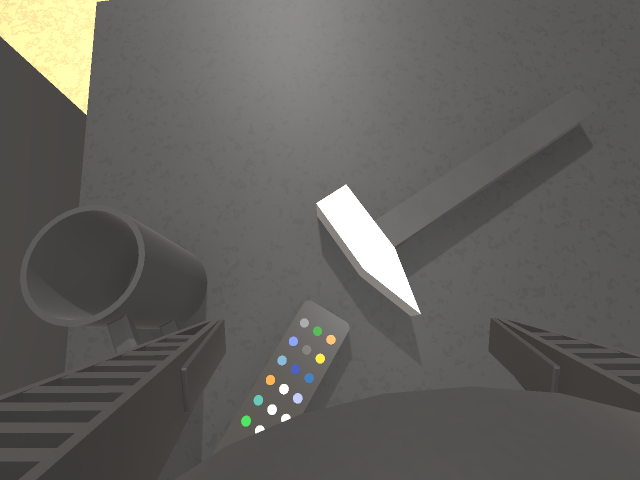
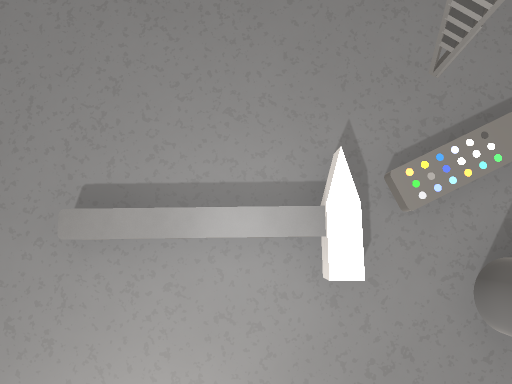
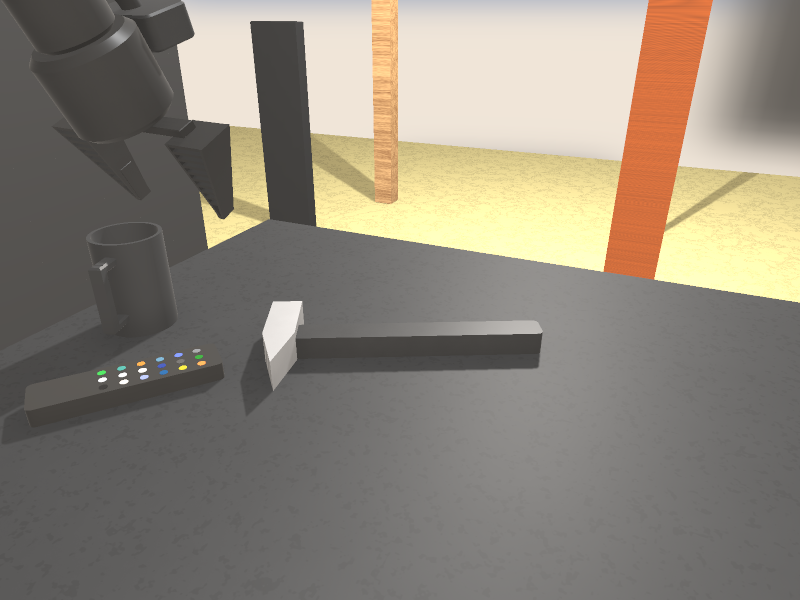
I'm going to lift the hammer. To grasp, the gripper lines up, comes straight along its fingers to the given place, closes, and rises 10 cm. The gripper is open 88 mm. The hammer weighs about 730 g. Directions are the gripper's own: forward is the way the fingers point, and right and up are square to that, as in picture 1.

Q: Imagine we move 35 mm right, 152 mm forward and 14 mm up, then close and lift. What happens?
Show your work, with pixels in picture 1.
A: Open fingertips: (326, 233) and (437, 232)
Their height above the table: 31 mm
Way in: clear.
The fingers overlap it by 1 mm from their tips.
They meet a corner or a slope.
That's too steep for friction to hold.
Answer: It slips out of the fingers as they lift.
